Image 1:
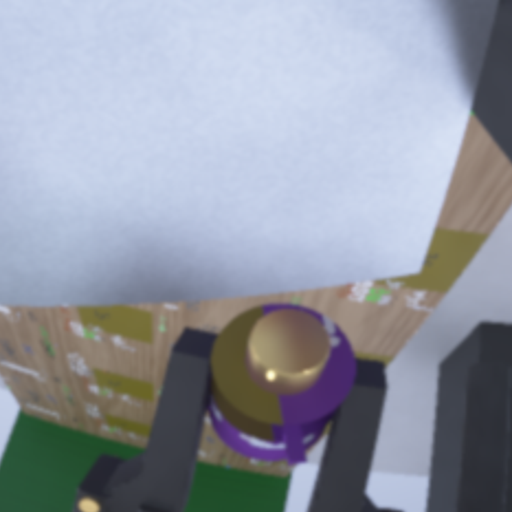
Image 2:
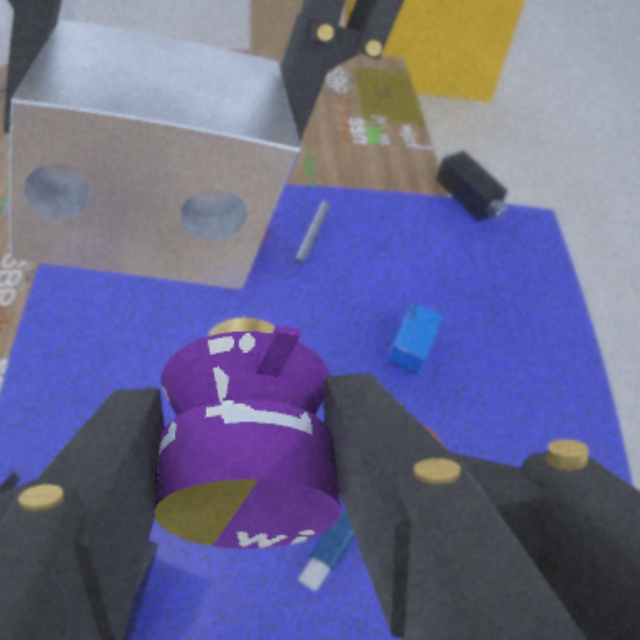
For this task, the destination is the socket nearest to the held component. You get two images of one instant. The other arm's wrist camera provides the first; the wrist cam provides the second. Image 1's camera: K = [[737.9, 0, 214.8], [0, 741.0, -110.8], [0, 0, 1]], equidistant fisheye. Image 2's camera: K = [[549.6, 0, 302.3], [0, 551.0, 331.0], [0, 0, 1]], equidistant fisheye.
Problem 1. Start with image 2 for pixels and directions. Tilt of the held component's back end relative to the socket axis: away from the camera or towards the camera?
towards
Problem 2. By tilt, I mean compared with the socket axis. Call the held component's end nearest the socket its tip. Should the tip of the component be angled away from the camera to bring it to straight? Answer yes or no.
no
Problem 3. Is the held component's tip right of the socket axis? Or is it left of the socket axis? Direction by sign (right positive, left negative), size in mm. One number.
+5
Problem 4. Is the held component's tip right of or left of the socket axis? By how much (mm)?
right, 5 mm
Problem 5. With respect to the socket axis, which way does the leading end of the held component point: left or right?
right
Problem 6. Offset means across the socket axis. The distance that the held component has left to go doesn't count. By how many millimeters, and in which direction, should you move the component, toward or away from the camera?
7 mm away from the camera
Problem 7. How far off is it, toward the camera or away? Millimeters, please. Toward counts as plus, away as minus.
+7 mm
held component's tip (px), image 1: (291, 340)
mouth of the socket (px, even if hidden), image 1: (284, 162)
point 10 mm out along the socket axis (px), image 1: (281, 200)
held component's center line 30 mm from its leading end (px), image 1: (272, 399)
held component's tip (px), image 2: (245, 345)
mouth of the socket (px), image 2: (213, 215)
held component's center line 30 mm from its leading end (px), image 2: (247, 491)
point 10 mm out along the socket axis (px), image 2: (214, 241)
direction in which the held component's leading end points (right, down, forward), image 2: [-0.07, -0.75, 0.66]
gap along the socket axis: 48 mm
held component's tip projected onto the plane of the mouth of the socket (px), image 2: (231, 192)
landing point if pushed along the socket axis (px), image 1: (309, 200)
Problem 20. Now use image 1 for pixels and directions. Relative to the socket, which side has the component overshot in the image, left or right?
Right
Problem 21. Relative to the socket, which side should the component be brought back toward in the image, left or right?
Left
